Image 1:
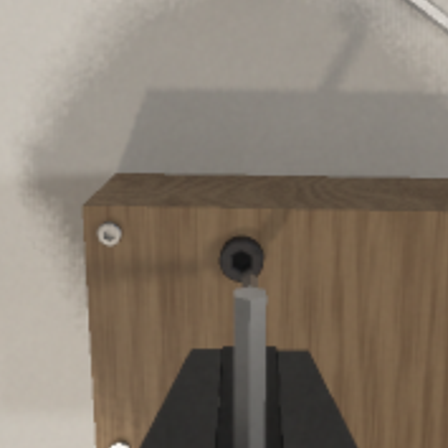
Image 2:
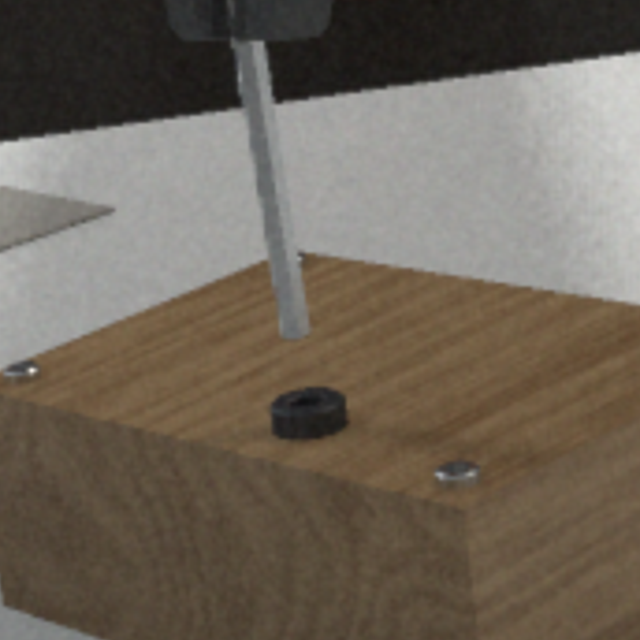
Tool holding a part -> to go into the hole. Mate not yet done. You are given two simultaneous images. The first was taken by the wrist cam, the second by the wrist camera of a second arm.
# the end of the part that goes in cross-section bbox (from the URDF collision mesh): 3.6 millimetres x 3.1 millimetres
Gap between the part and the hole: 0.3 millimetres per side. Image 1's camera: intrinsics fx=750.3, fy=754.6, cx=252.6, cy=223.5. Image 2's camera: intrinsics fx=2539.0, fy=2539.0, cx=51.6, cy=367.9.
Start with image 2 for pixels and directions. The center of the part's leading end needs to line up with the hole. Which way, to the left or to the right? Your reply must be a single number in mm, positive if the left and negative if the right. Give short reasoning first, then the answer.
Tip at (296, 336), hole at (306, 399)
Gap along the axis ≈ 6.9 mm
Pushed straight in, it lands at (303, 392)
Its miss has a component of 2.2 px to the left
Scale that way ≈ 8.72 px/mm
Offset = 2.2 / 8.72 = 0.3 mm
Answer: -0.3
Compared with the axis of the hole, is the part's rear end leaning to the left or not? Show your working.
Tip at (296, 336)
30 mm back along its center line: (254, 82)
If it were straight, that would be at (262, 82)
The difference has a component of 7.5 px to the left
At about 9.02 px/mm, that's 7.5 / 9.02 = 0.8 mm
Its rear end leans asin(0.8 / 30) = 2° that way, so its tip points to the right
Answer: yes
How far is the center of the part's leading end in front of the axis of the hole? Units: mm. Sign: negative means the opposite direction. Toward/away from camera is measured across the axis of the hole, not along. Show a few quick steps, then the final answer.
Image 2: tip at (296, 336), hole at (306, 399)
Image 1: tip at (250, 282), hole at (241, 262)
Let g be the gap along the axis, d the offset away from image 2's camera, and s the offset to the right in image 2
s ≈ -0.2 mm
In image 2 it looks 7.4 mm out along the axis: 0.94 g + 0.34 d = 7.4
In image 1 it looks 2.3 mm across the axis (right is positive): 0.83 d - 0.56 s = 2.3
Solving: g = 6.9 mm, d = 2.6 mm
Answer: -2.6
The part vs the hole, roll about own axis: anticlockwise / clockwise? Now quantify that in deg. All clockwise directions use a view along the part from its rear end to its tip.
Can't tell exactly from this view: somewhere between 19 degrees clockwise and 14 degrees anticlockwise. A closer look or another angle would help.
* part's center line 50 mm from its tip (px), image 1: (249, 422)
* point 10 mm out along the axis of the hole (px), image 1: (238, 279)
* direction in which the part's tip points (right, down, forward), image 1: [0.00, -0.27, 0.96]
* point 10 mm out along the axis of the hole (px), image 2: (295, 317)
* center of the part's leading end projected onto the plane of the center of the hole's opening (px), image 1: (251, 270)
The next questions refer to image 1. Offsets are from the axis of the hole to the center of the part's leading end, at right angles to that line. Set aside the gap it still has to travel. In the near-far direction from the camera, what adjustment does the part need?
Move it nearer the camera.
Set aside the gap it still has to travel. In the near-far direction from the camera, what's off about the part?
It's too far from the camera.
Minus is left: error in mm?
2.2 mm
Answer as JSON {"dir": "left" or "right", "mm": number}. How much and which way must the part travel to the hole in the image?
{"dir": "left", "mm": 2.2}
